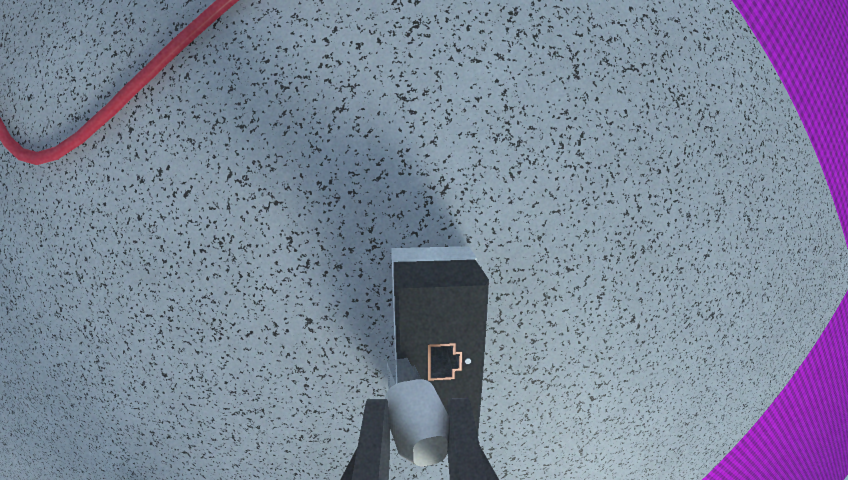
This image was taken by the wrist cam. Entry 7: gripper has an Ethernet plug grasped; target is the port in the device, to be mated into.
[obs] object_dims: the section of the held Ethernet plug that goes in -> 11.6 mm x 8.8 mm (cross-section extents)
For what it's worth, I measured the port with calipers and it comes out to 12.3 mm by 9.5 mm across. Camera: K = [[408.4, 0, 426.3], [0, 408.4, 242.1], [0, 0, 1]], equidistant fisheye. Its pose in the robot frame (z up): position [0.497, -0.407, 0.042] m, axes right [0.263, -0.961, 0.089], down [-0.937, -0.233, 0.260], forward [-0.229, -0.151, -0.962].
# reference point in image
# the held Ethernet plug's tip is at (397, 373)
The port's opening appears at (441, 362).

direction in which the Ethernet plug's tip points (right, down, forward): [-0.29, -0.30, 0.91]
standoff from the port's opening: 2.7 mm
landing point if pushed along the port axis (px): (397, 369)
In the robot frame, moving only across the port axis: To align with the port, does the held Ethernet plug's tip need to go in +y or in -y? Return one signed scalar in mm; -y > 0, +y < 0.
13.3
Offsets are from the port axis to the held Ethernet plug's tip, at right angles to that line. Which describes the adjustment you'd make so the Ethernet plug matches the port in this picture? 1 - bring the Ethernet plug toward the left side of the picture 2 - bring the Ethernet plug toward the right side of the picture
2
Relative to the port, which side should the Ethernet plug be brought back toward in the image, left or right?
Right
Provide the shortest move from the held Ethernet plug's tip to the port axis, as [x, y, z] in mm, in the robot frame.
[5.6, -13.3, 0.0]
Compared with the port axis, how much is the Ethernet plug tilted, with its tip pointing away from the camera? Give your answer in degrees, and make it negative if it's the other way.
-4
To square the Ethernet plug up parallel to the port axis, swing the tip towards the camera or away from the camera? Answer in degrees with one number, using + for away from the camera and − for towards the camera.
4
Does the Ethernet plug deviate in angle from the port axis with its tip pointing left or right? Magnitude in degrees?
left, 11°
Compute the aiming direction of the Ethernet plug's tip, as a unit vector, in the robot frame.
[-0.01, 0.21, -0.98]
